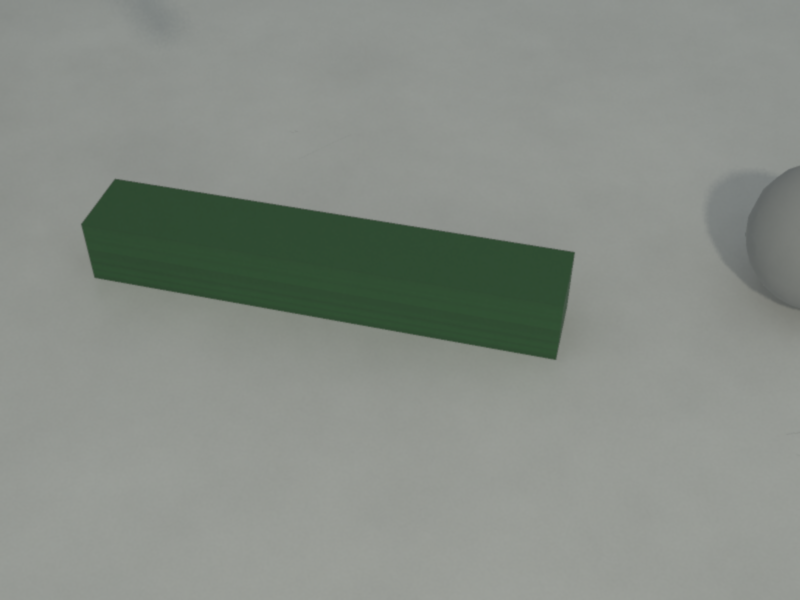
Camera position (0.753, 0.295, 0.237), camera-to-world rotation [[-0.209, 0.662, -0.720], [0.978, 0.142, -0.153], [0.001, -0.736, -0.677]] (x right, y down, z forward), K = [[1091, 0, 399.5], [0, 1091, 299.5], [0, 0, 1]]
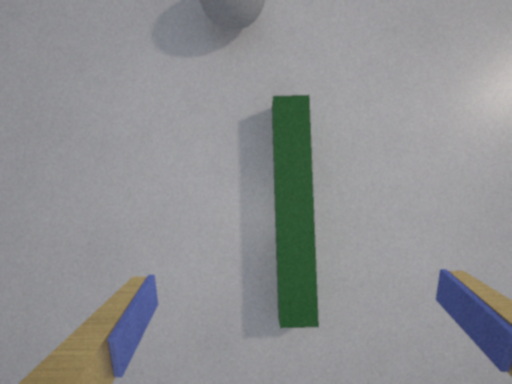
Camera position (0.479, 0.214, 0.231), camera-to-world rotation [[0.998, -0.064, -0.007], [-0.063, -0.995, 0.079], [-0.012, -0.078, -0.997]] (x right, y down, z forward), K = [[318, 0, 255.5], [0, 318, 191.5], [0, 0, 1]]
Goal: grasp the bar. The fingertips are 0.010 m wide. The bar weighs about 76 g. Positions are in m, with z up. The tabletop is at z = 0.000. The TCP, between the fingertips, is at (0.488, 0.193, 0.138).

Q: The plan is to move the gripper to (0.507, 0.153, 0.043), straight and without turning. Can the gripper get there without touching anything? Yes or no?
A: Yes

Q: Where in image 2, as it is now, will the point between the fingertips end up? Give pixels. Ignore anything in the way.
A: (315, 319)

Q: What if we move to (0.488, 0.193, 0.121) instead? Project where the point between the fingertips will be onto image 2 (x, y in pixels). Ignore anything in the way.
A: (290, 275)

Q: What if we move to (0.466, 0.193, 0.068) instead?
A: (236, 259)

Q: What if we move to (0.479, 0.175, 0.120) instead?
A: (266, 331)
